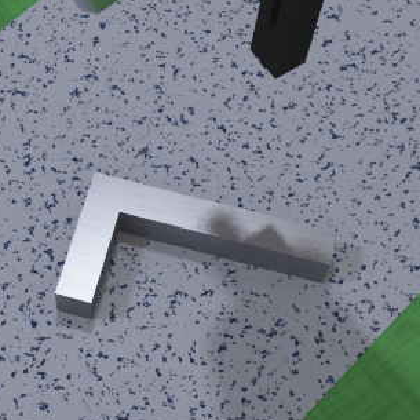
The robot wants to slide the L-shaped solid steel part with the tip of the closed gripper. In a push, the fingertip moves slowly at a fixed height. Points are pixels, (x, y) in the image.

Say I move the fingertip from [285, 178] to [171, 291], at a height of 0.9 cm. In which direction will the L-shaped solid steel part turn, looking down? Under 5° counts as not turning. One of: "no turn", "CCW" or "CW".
CW
